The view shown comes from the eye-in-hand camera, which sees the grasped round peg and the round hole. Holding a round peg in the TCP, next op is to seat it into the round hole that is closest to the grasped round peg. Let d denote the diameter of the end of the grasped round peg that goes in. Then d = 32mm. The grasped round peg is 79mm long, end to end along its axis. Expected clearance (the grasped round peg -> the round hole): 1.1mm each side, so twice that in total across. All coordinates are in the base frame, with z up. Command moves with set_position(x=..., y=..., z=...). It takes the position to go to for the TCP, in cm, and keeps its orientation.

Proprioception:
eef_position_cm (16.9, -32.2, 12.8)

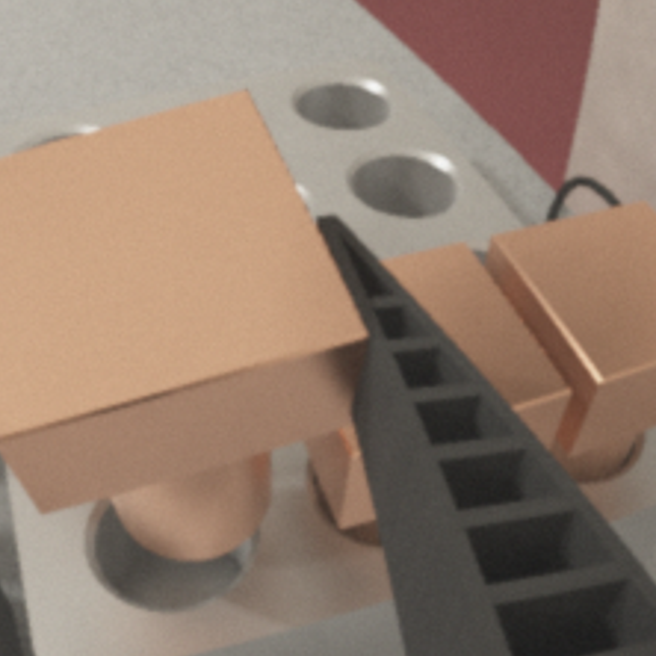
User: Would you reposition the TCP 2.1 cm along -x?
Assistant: set_position(x=14.8, y=-32.2, z=12.8)
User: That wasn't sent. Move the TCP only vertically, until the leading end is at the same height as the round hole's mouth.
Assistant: set_position(x=16.9, y=-32.2, z=11.0)
